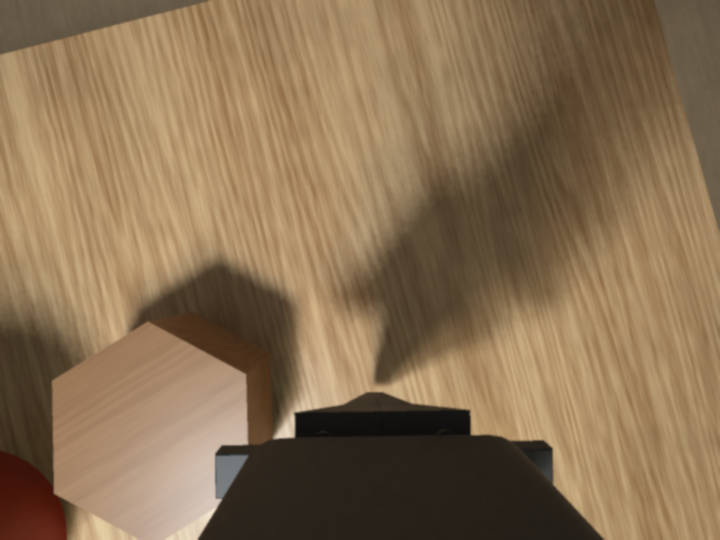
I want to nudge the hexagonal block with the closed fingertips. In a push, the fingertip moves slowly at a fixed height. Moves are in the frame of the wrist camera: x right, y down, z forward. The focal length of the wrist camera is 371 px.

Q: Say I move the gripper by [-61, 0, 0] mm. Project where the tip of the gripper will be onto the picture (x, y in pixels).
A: [239, 396]

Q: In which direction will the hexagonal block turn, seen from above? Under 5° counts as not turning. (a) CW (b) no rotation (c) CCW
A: b
